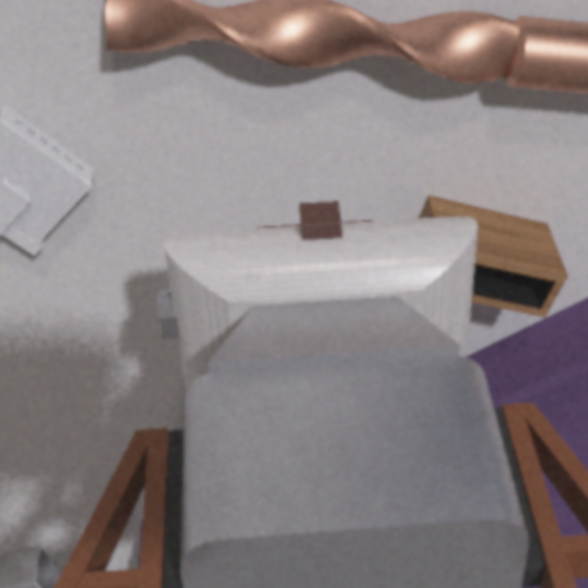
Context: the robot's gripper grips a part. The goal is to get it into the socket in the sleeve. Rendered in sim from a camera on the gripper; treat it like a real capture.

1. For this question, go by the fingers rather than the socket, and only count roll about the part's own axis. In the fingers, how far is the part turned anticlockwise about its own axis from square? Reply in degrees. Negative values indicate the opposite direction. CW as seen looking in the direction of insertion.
0

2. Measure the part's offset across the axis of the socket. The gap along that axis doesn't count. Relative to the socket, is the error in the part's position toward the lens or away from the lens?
Toward the lens

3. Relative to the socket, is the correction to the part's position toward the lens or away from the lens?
Away from the lens

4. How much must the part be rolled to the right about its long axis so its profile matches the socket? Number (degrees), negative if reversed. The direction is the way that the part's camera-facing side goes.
19

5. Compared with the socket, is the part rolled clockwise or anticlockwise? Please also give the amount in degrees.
anticlockwise, 19 degrees

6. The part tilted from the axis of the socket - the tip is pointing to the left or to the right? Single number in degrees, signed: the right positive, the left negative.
0

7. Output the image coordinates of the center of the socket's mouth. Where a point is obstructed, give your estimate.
(495, 284)

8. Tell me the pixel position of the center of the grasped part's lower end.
(315, 235)

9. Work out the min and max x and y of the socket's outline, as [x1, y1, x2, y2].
[433, 256, 556, 309]

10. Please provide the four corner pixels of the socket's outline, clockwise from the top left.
(447, 256), (556, 281), (541, 309), (433, 286)

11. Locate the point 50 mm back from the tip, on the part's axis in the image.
(346, 503)

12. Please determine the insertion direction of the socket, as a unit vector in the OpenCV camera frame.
[-0.09, -0.71, 0.70]

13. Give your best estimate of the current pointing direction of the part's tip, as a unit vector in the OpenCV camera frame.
[-0.09, -0.71, 0.70]

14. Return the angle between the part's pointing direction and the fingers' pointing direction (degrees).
0 degrees

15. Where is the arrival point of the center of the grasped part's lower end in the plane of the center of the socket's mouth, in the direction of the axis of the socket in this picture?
(314, 231)
